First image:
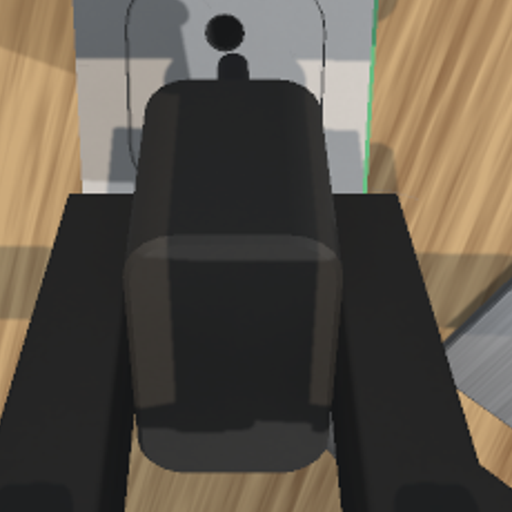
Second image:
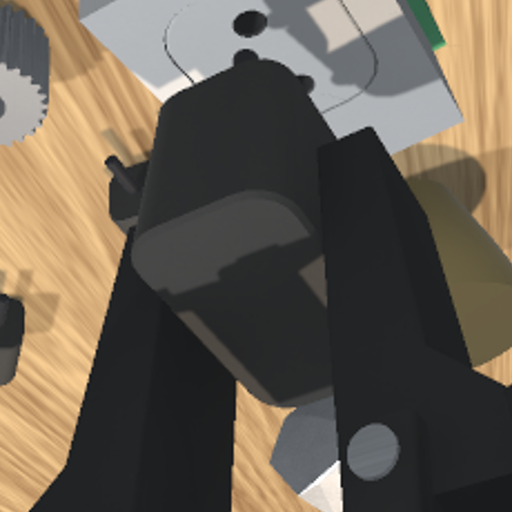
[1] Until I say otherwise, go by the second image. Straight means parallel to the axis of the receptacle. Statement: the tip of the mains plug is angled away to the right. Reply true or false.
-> true
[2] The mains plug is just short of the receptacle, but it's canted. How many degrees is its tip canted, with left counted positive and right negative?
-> -7.6°
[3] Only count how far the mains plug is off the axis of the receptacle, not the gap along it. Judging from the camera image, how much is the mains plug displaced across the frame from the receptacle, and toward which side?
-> 2 mm toward the left
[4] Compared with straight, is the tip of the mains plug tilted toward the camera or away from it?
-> The tip is tilted 12.3° away from the camera.
